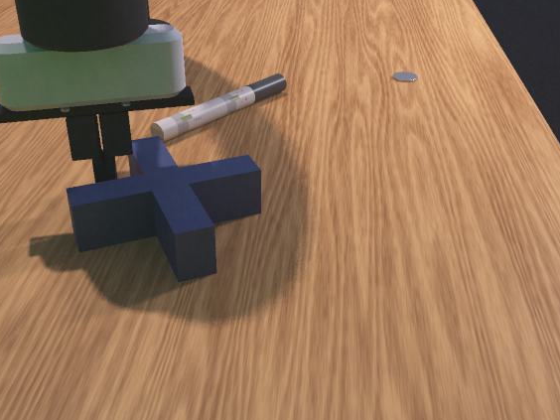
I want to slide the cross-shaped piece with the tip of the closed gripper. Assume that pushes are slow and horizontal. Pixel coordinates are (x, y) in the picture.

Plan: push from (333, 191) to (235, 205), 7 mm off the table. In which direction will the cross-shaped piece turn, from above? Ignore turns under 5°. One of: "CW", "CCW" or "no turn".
no turn
